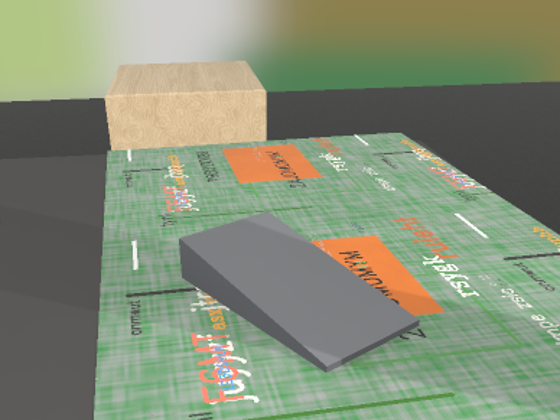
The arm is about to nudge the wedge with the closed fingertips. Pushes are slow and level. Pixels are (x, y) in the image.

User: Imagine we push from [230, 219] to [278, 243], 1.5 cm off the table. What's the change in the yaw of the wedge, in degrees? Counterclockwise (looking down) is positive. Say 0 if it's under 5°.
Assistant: -21
